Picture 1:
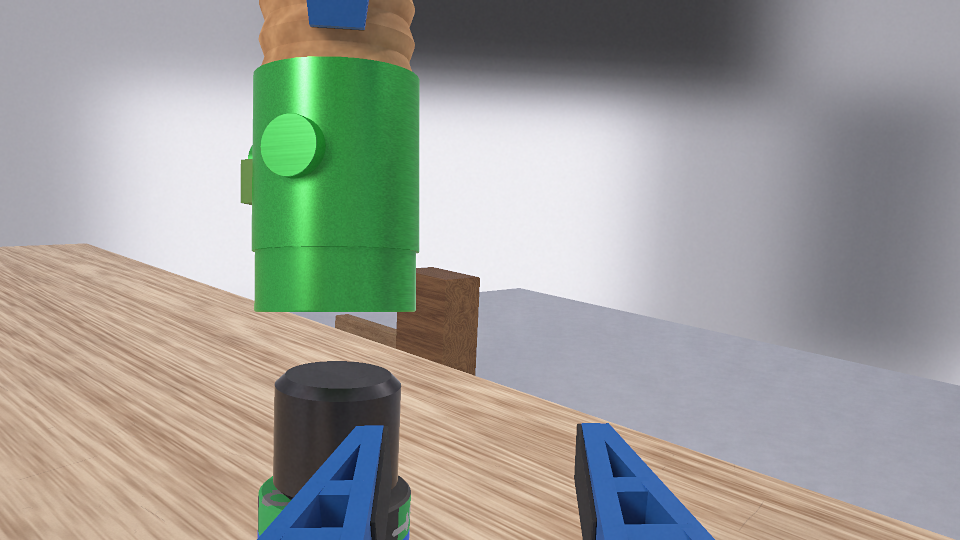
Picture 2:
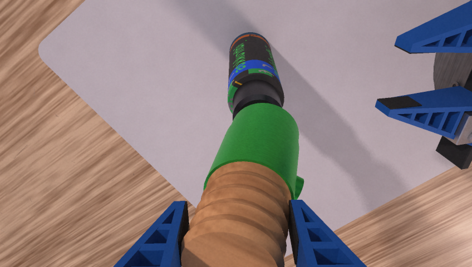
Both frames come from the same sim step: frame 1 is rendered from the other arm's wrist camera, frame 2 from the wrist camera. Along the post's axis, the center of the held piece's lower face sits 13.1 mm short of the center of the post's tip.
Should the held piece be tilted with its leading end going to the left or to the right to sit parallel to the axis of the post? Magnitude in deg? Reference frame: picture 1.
Left, 1 degree
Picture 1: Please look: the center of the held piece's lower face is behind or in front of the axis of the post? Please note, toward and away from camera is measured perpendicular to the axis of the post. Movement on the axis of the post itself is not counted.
In front
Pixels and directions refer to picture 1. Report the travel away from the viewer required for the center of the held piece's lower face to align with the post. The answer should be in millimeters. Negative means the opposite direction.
2.1
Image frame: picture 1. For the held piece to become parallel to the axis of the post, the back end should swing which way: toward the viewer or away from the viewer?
Toward
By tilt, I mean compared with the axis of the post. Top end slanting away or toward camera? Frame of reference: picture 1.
away
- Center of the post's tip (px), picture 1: (338, 374)
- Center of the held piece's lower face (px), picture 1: (336, 312)
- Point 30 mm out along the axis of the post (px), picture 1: (342, 225)
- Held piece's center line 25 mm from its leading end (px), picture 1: (336, 185)
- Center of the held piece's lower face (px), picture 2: (264, 133)
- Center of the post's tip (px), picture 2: (258, 119)
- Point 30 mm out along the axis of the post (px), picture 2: (262, 151)
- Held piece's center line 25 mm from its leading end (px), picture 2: (256, 164)
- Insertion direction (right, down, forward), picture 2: [0.00, -0.48, 0.88]
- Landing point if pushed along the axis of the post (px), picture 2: (262, 121)
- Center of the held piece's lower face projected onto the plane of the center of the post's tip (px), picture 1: (334, 376)
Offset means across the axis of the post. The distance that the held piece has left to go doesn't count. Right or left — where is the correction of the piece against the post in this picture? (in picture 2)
Left
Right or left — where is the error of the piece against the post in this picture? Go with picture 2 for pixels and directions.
Right
